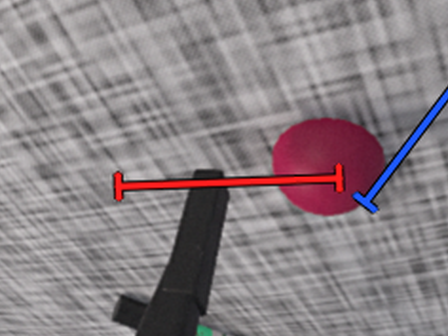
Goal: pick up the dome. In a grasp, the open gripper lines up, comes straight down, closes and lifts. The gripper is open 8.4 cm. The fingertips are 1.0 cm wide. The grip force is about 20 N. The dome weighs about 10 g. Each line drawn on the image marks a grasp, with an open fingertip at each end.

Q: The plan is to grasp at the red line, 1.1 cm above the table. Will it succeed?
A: No.
